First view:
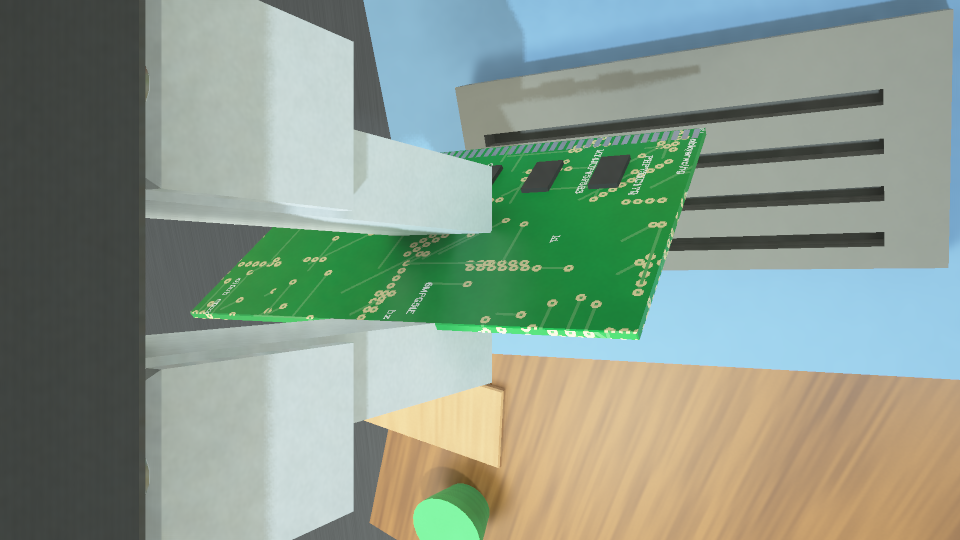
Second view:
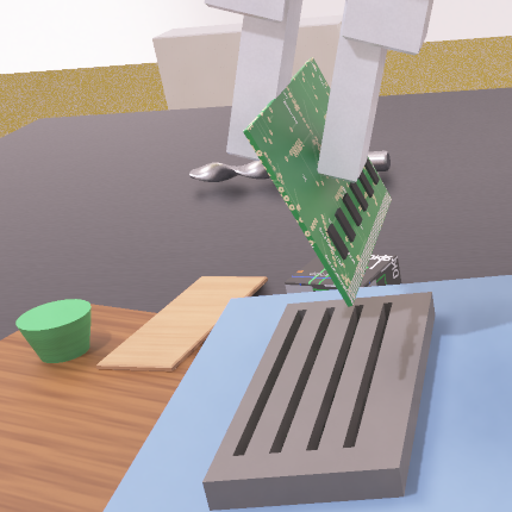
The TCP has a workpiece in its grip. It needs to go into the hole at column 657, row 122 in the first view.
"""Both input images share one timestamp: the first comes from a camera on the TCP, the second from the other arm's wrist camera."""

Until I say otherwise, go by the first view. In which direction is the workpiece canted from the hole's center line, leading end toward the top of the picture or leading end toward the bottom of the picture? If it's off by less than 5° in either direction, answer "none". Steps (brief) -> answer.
Leading end at (495, 150)
50 mm back along its center line: (395, 293)
If it were straight, that would be at (365, 203)
The difference has a component of 94.4 px toward the bottom of the picture
At about 5.71 px/mm, that's 94.4 / 5.71 = 16.5 mm
Its rear end leans asin(16.5 / 50) = 19° that way, so its leading end points toward the top of the picture
Answer: Up
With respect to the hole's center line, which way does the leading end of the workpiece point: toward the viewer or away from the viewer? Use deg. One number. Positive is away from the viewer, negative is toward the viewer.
-7
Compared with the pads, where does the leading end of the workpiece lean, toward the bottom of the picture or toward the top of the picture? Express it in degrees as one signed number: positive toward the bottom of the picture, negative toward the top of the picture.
-39
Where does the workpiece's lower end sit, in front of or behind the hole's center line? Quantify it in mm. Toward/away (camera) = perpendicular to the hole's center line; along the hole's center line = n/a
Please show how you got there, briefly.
The first view: leading end at (495, 150), hole at (657, 122)
The second view: leading end at (372, 246), hole at (370, 365)
Let g be the gap along the axis, d the offset away from the first view's camera, and s the offset downward in the first view
s ≈ -10.4 mm
In the first view it looks 33.5 mm out along the axis: 0.28 g + 0.95 d + 0.1 s = 33.5
In the second view it looks 38.5 mm out along the axis: 0.89 g + 0.45 d - 0.05 s = 38.5
Solving: g = 28.5 mm, d = 27.9 mm
Answer: Behind, 27.9 mm
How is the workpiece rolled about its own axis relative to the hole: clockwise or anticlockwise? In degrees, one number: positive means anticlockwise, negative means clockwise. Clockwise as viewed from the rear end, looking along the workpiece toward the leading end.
-1
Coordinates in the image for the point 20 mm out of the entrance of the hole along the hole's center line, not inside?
(633, 135)
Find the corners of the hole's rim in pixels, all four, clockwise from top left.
(486, 134), (879, 89), (879, 105), (488, 146)
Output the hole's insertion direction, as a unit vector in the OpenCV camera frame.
[0.46, -0.32, 0.83]
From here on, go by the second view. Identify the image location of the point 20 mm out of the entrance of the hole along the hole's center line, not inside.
(361, 308)
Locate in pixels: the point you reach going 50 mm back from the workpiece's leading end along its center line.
(295, 112)
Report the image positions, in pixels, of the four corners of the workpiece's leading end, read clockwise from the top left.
(387, 203), (391, 201), (354, 302), (349, 304)
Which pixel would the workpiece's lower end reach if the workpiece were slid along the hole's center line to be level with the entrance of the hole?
(385, 324)
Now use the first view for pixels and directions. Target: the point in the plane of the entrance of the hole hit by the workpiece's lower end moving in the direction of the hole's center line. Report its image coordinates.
(544, 130)
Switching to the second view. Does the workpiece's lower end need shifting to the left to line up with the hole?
Yes
